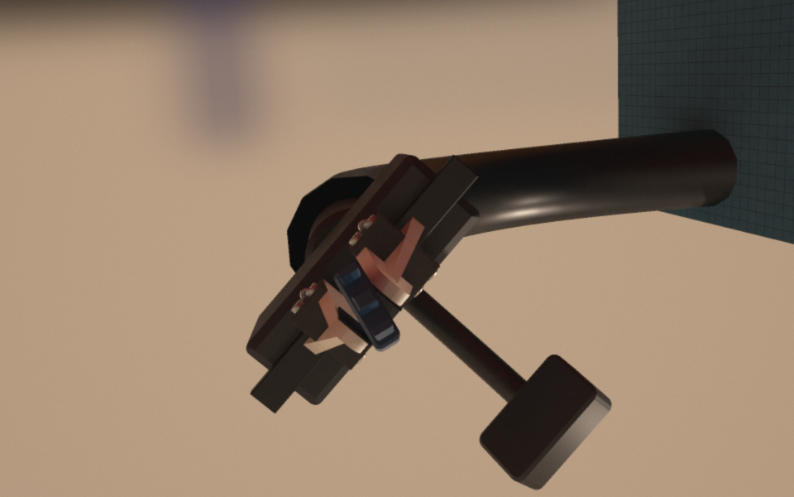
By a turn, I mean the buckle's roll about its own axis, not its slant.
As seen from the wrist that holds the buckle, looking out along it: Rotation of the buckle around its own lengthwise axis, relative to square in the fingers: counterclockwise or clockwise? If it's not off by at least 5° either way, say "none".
Counterclockwise
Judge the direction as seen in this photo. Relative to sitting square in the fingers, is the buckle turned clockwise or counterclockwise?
Clockwise
